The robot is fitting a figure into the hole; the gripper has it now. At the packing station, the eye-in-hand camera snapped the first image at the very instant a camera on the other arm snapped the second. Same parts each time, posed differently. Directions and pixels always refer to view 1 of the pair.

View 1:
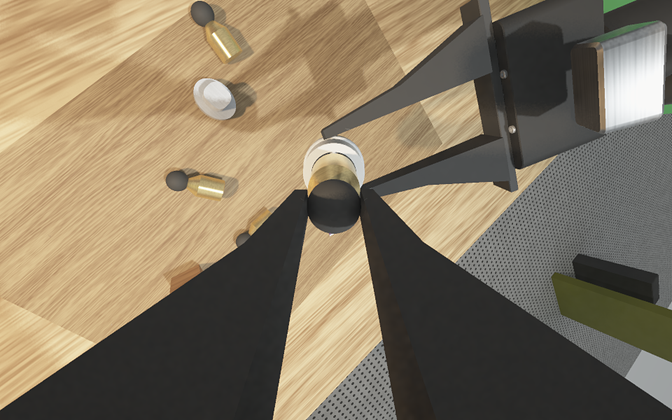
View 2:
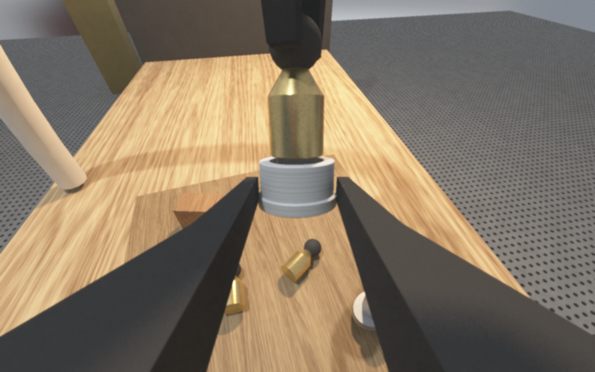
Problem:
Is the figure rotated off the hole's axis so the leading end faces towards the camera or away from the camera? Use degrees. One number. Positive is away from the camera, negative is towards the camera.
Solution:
0
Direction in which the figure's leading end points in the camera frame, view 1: [-0.01, -0.39, 0.92]

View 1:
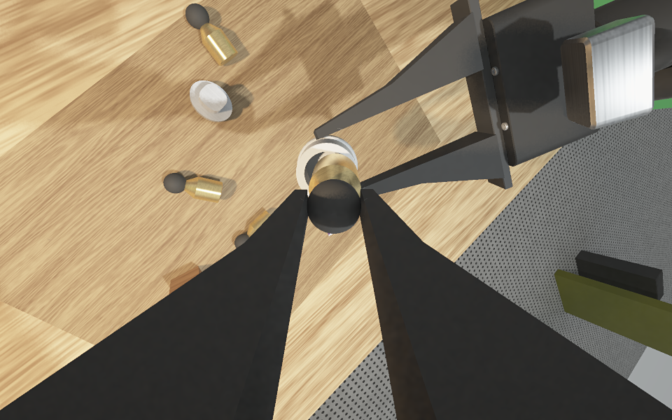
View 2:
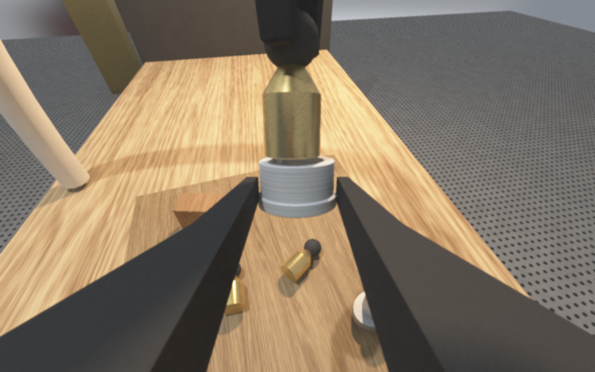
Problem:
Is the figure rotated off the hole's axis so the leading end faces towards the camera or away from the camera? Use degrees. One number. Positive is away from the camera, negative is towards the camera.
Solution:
0
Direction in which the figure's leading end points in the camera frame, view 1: [0.01, -0.39, 0.92]

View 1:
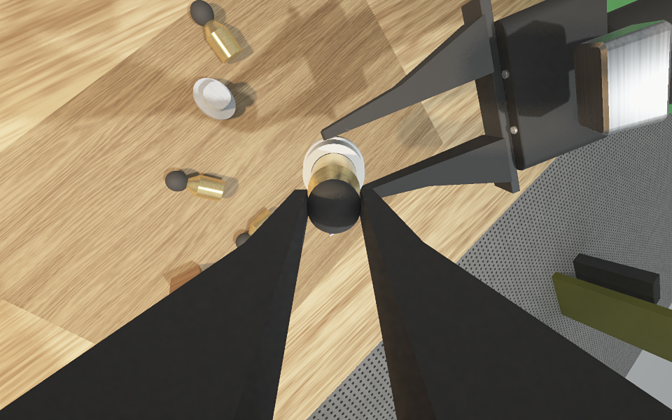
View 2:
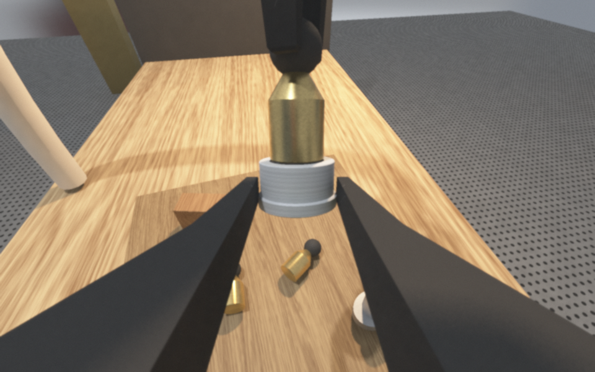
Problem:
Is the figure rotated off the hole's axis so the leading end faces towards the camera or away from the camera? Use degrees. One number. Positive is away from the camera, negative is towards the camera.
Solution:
0
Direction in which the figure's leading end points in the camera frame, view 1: [-0.01, -0.39, 0.92]

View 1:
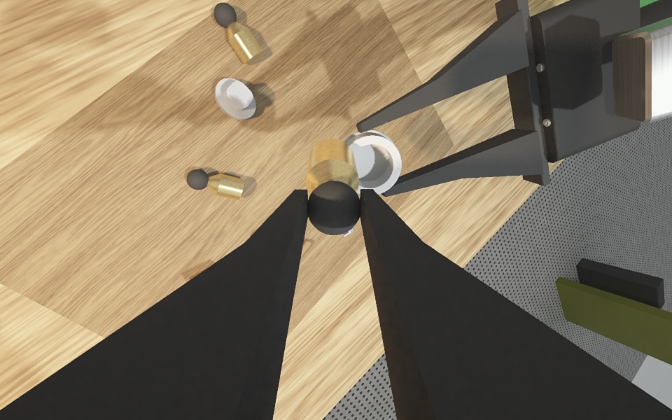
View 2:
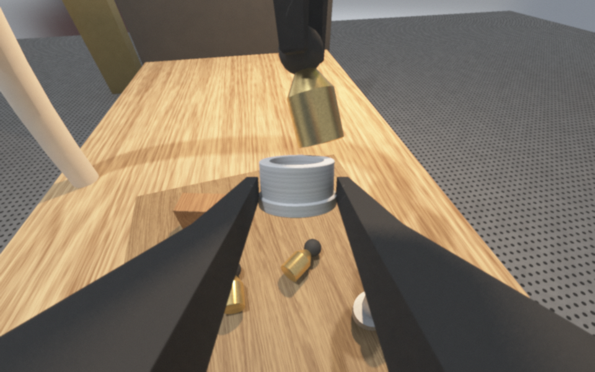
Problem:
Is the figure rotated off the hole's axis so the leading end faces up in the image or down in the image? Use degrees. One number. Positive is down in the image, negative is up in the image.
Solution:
-13
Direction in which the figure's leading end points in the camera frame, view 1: [-0.04, -0.57, 0.82]

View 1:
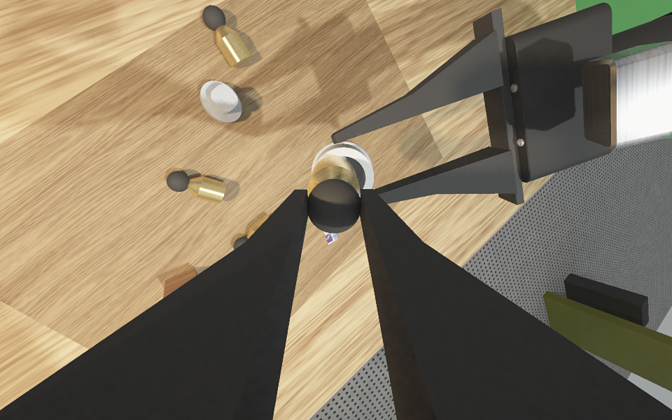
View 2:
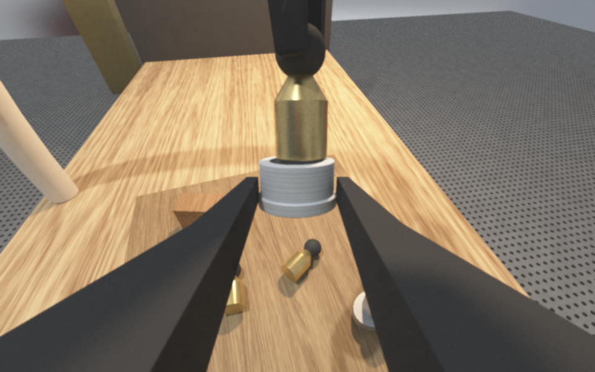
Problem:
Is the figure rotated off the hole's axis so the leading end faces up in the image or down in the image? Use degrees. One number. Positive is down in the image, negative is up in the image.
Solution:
0
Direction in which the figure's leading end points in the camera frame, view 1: [-0.01, -0.35, 0.94]
